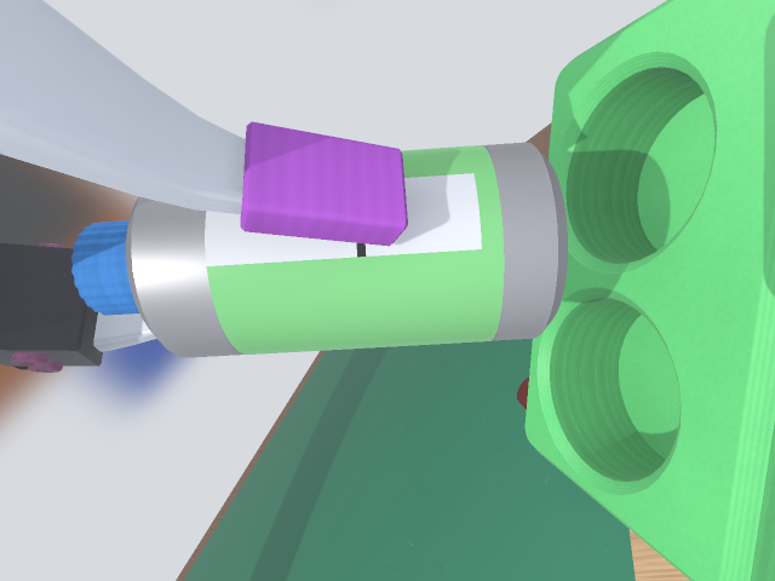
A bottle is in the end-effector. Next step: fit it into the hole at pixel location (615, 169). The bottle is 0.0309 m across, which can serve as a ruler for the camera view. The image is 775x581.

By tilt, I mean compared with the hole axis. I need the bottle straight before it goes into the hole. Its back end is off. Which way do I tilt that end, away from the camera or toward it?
Toward the camera.
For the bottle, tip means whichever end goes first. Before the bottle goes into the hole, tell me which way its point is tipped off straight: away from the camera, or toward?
Toward
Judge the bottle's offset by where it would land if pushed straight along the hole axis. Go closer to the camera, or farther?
Farther.
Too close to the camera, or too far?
Too close.
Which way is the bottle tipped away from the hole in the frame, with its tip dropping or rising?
rising
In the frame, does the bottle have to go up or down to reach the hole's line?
It has to go up in the frame.
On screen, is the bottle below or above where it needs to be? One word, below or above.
below
